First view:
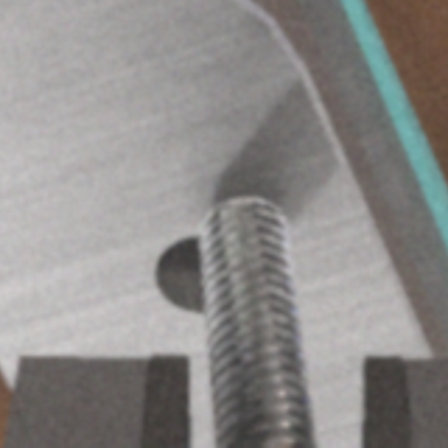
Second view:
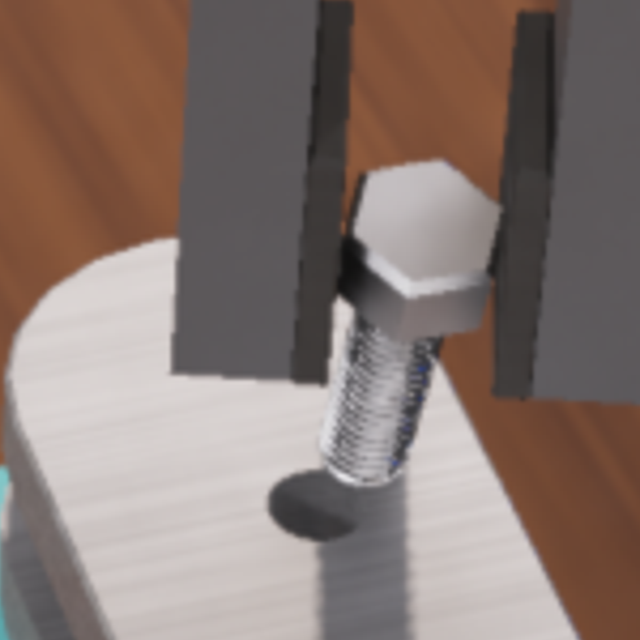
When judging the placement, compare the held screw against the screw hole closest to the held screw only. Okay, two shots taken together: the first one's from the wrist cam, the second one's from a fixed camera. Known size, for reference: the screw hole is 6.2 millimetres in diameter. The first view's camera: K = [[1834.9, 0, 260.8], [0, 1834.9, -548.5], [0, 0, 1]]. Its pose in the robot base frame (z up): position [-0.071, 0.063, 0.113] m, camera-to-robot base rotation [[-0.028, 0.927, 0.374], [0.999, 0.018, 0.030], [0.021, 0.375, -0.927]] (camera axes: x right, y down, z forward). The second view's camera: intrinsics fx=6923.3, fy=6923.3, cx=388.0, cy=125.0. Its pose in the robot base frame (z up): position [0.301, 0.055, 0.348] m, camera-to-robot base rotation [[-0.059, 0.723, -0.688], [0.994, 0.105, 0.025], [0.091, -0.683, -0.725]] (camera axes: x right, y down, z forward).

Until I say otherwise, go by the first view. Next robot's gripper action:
Swing the held screw's rear end 7 degrees to the left and 10 degrees toward the viewer, pivoting on its tip. Shift the held screw 2.6 mm to the left and 4.6 mm away from the viewer. Then slide it straight in.

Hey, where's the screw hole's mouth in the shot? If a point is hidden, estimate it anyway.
(201, 274)

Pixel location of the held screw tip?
(242, 226)

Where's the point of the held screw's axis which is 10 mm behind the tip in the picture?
(257, 365)

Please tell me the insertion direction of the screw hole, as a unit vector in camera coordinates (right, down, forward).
[0.01, -0.30, 0.95]

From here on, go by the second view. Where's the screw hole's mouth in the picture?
(316, 505)

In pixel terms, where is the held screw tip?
(363, 449)

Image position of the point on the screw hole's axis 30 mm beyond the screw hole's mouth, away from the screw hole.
(344, 146)

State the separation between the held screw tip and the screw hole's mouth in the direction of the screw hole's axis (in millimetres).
0.7 mm

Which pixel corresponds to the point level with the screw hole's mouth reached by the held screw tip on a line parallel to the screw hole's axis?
(362, 457)

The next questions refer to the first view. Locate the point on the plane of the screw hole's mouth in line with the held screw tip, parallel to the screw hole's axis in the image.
(243, 219)
